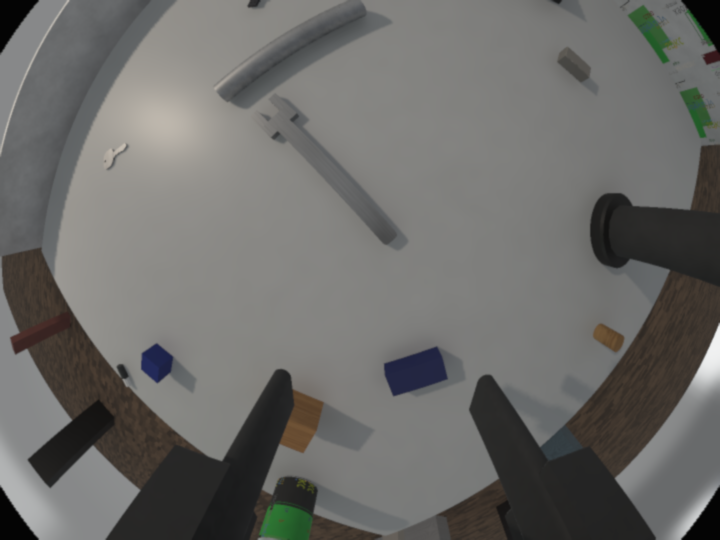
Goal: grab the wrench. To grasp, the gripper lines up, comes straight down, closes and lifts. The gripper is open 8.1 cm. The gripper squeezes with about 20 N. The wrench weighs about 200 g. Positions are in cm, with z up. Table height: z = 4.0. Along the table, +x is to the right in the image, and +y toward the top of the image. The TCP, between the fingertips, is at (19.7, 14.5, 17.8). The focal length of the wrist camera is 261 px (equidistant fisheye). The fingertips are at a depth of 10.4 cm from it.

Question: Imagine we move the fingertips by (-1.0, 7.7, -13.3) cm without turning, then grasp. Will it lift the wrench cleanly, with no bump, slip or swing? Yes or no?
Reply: Yes

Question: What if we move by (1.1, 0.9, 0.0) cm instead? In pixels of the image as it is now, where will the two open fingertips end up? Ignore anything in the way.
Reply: (317, 374) and (497, 375)

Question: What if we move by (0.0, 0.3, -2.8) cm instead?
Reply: (307, 354) and (456, 358)

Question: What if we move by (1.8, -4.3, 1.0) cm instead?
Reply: (336, 466) and (489, 459)

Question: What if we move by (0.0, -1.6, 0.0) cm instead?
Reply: (298, 415) and (465, 418)

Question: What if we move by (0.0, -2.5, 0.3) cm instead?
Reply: (298, 430) and (463, 433)

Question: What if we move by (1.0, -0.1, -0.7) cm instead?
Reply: (319, 384) and (485, 384)
